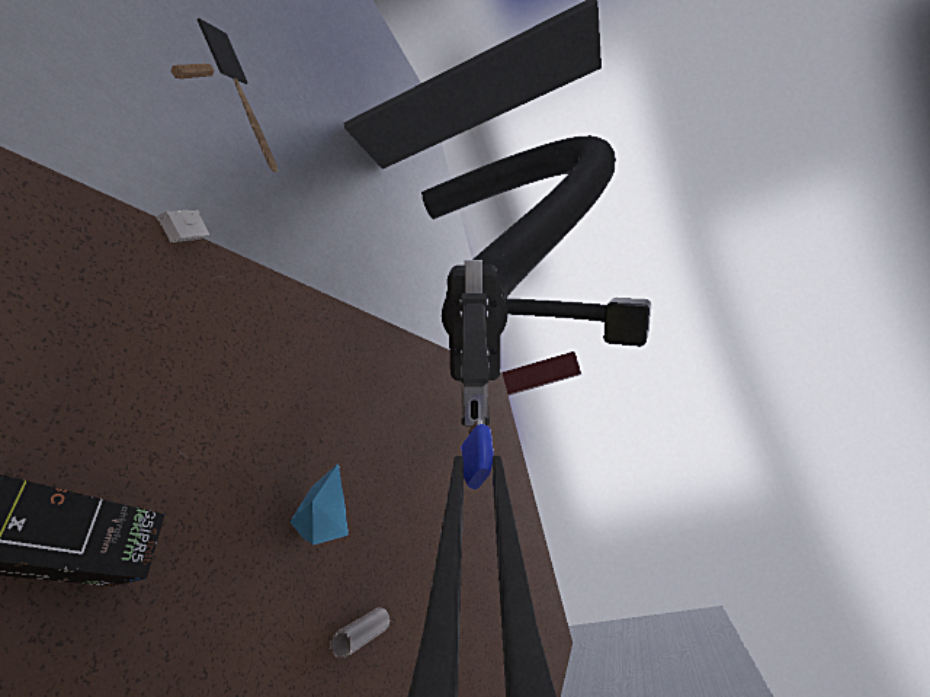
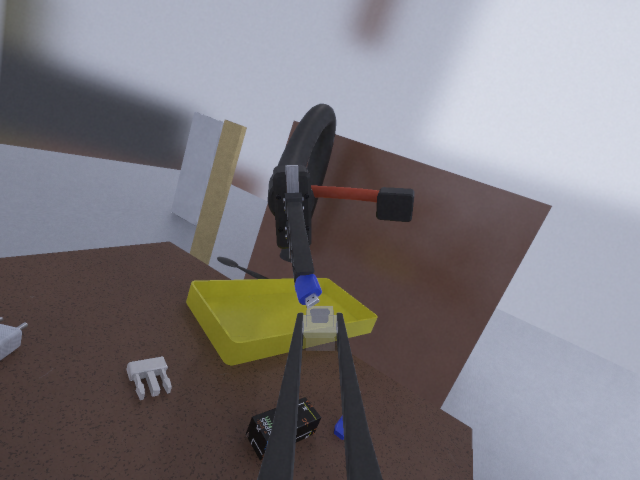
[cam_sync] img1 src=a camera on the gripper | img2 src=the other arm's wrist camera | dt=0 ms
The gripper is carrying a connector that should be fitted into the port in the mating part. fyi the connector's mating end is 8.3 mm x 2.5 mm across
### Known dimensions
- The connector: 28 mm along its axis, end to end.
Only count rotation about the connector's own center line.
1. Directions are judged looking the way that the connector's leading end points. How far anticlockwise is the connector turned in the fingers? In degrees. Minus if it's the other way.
-32
